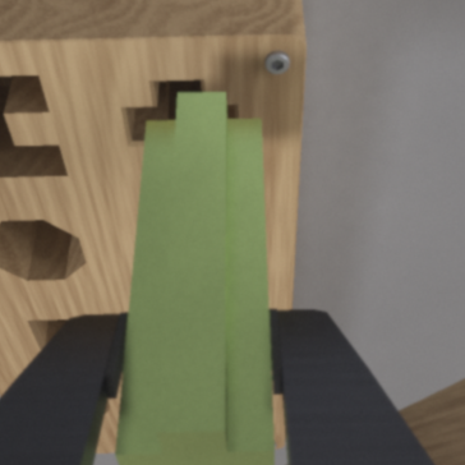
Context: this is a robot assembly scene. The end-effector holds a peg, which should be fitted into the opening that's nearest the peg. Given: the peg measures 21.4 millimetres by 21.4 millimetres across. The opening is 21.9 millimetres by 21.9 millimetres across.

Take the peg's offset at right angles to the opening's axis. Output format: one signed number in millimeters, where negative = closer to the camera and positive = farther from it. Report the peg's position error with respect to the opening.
-6.5
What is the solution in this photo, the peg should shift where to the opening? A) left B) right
A
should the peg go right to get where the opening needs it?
no
